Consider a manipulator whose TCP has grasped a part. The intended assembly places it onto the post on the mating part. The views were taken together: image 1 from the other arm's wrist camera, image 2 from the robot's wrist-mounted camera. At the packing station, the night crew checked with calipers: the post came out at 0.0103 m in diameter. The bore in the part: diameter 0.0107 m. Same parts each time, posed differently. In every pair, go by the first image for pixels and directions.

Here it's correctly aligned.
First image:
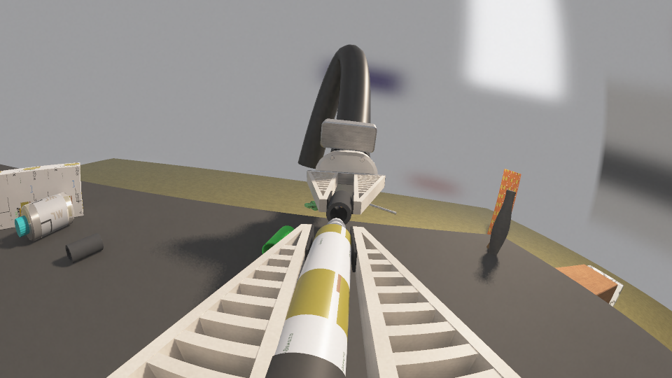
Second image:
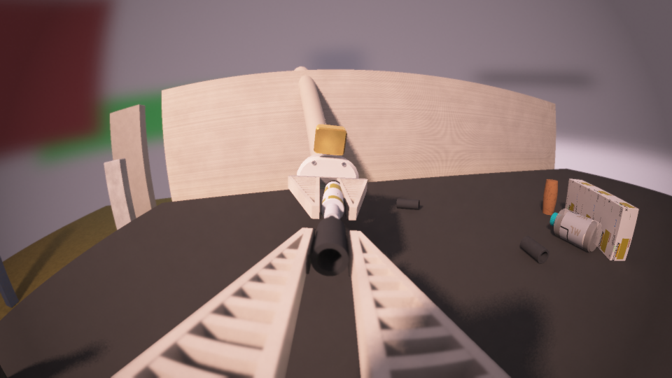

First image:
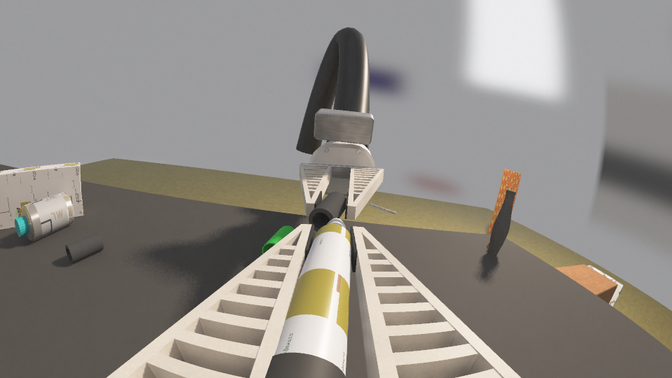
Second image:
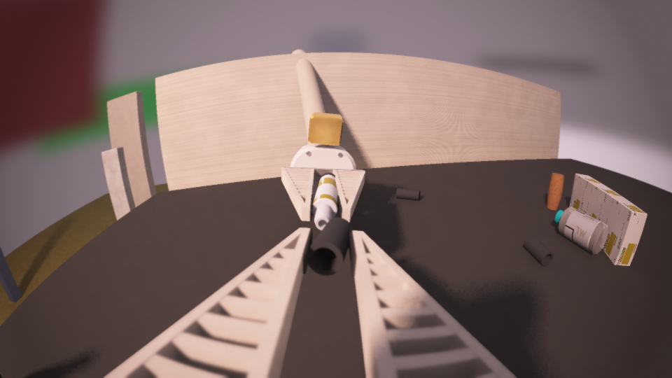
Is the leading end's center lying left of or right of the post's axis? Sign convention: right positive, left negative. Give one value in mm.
-8.8

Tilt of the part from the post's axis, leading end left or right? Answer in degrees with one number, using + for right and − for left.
-9

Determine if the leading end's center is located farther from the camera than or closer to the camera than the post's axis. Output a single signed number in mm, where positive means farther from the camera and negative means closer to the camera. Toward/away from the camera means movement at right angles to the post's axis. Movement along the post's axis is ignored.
+2.9
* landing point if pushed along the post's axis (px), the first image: [319, 225]
